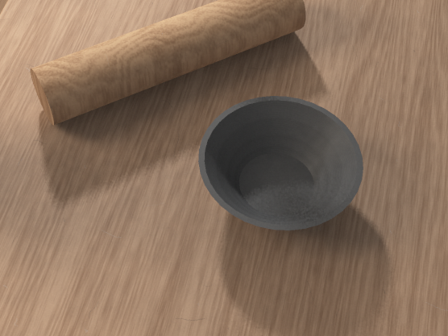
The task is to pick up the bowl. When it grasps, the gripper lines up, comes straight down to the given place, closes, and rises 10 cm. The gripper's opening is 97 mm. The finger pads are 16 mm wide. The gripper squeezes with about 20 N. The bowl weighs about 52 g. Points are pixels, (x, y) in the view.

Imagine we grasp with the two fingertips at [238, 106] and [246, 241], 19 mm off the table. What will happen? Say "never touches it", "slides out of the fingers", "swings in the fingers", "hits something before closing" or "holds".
holds
